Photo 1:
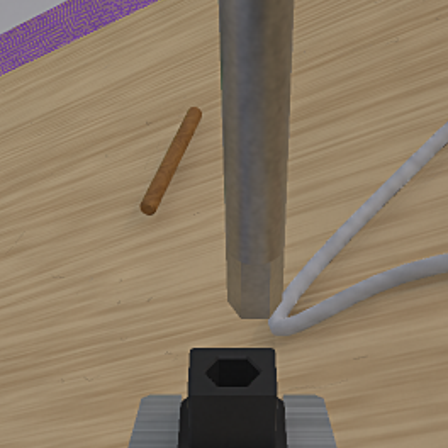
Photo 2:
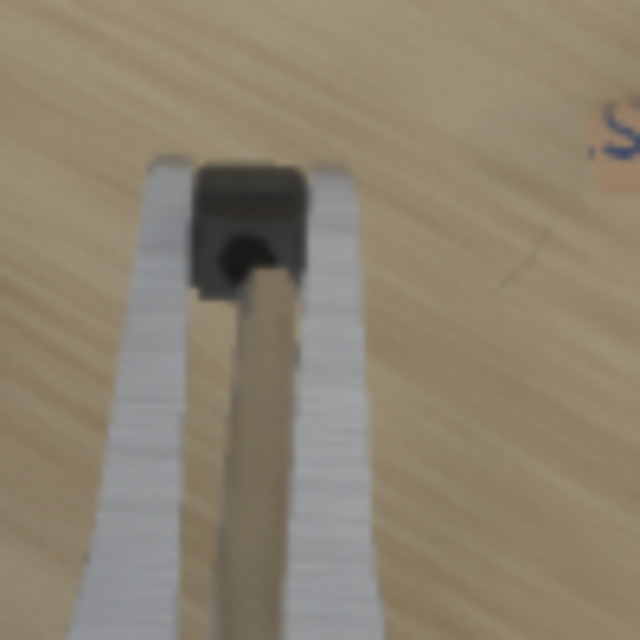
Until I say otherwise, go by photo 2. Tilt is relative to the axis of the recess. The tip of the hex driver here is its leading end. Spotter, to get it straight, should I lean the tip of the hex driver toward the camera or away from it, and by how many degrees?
Away from the camera, 16°

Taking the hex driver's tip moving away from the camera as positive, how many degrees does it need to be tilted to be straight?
16°

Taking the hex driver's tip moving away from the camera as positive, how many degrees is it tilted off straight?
-16°

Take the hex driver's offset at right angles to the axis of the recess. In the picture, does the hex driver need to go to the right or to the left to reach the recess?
It needs to go to the left.

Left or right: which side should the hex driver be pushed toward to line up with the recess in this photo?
left

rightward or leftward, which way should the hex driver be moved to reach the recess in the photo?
leftward
